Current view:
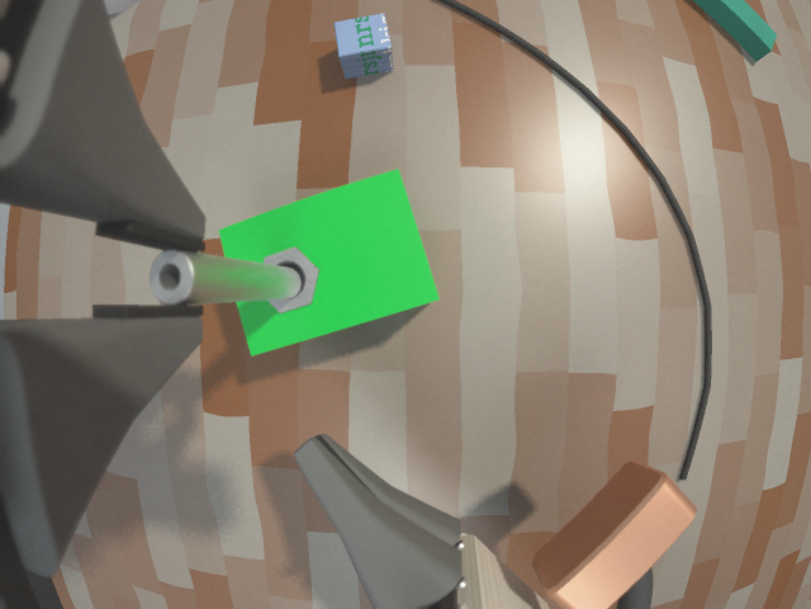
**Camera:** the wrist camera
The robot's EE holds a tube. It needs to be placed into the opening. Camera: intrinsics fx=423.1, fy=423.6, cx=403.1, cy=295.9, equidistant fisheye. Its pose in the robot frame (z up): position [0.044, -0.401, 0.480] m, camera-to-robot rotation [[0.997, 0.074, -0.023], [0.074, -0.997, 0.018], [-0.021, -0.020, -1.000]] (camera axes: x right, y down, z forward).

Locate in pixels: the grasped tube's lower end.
(286, 283)
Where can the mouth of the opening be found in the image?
(287, 280)
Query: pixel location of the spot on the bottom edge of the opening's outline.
(284, 297)
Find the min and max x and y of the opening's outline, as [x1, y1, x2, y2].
[271, 262, 303, 297]
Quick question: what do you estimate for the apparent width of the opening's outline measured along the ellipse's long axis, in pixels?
35
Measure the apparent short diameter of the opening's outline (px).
32
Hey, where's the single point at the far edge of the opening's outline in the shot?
(271, 277)
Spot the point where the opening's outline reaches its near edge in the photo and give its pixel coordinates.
(303, 283)
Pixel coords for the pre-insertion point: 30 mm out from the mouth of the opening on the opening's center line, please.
(260, 274)
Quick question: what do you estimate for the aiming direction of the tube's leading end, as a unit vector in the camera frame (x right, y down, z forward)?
[0.06, -0.01, 1.00]
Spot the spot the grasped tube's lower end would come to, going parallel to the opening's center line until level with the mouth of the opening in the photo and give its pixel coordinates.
(287, 283)
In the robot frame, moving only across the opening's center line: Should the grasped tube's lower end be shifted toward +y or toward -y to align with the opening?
+y
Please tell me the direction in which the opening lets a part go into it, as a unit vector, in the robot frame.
[0.00, 0.00, -1.00]
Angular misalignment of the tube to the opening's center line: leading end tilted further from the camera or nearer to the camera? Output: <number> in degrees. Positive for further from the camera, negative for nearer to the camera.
-2
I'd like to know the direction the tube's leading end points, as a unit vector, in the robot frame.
[0.03, 0.03, -1.00]
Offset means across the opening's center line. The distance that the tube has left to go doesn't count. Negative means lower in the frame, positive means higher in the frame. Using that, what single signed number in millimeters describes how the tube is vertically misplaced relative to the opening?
-1.3 mm
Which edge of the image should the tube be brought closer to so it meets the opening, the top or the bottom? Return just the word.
top
